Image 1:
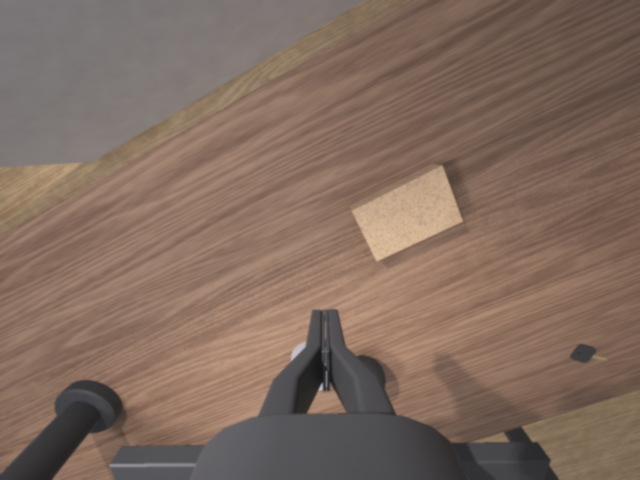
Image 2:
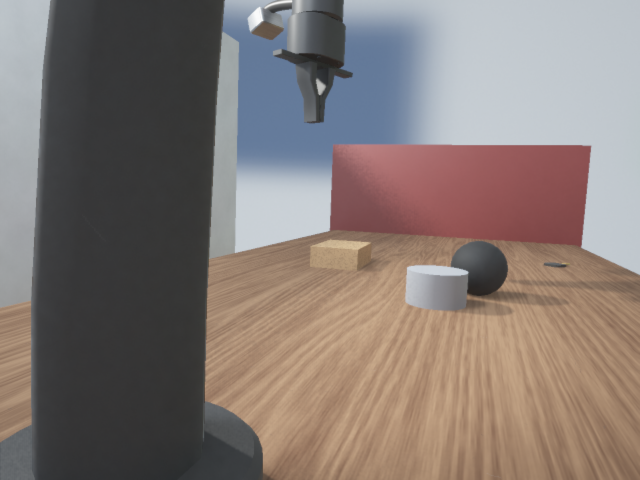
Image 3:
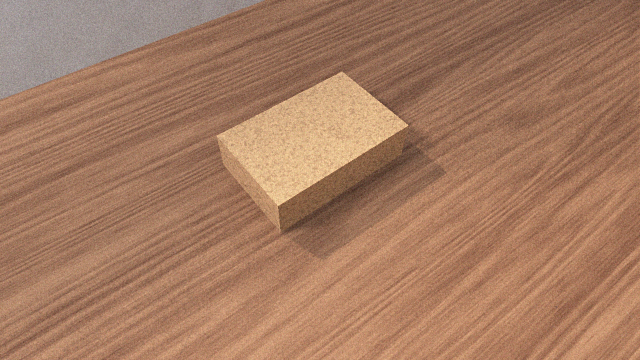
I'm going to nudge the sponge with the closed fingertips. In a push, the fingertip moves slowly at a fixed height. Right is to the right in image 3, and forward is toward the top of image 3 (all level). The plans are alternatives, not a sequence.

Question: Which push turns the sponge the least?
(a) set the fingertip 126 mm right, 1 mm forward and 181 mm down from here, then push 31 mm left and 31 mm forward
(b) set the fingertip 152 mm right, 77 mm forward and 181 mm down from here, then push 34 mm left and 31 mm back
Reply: (a)

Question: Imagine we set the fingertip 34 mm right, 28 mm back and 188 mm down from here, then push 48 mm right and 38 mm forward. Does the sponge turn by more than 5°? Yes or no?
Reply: Yes

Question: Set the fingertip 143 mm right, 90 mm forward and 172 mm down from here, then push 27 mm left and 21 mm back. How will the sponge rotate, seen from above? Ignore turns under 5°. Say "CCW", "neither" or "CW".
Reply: neither
